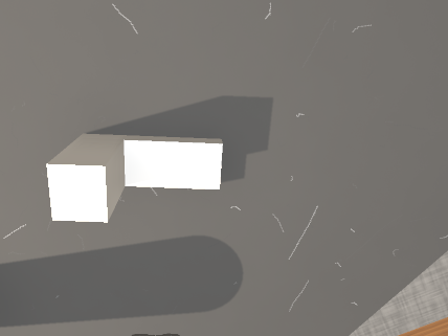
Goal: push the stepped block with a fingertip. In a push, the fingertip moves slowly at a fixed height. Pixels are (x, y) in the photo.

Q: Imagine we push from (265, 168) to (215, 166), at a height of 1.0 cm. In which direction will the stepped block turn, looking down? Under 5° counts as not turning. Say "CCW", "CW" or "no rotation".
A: no rotation
